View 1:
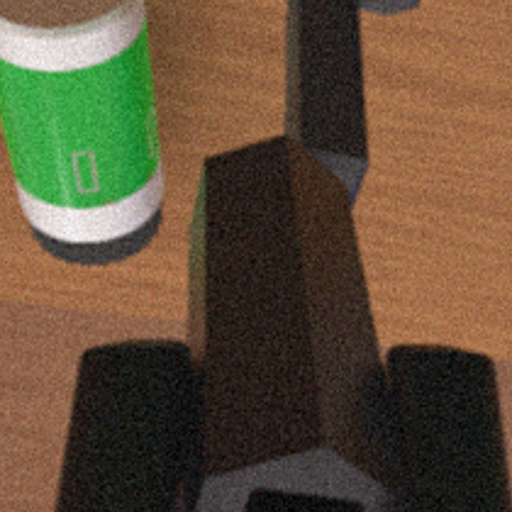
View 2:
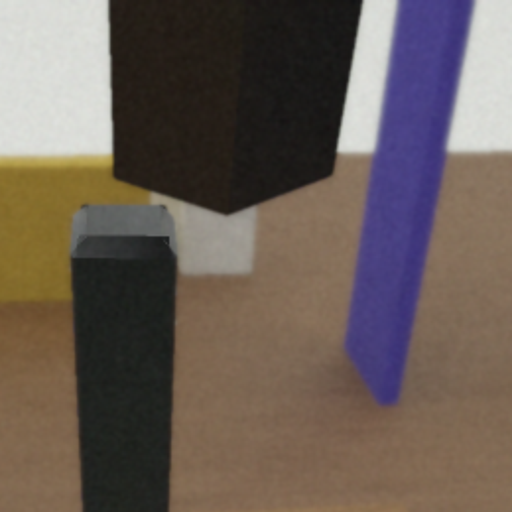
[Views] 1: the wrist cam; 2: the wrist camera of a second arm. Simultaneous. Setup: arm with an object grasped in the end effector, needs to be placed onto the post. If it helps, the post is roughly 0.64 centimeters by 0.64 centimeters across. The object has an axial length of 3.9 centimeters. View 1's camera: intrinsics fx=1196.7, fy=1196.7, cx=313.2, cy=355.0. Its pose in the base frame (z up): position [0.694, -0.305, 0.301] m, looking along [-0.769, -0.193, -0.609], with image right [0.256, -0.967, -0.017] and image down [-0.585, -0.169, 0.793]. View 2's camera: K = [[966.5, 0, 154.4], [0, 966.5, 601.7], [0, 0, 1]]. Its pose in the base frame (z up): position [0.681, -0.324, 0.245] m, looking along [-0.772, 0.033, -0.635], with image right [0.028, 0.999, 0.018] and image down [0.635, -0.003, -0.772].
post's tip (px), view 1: [326, 188]
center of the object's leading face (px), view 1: [266, 205]
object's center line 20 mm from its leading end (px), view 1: [279, 344]
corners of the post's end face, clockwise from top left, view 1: [304, 159], [363, 171], [346, 216], [289, 204]
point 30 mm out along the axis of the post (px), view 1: [332, 463]
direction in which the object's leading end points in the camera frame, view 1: [-0.07, -0.59, 0.80]
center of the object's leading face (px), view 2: [218, 145]
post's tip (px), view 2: [123, 219]
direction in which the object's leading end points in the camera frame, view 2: [-0.01, 0.55, 0.83]
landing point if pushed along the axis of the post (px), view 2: [213, 224]
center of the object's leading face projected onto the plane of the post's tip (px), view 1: [267, 171]
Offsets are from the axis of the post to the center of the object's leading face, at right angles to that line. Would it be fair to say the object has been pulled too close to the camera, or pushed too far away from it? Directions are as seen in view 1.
pulled
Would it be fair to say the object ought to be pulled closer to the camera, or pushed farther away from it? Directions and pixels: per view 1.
pushed
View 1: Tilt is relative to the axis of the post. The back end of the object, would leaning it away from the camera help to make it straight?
Yes
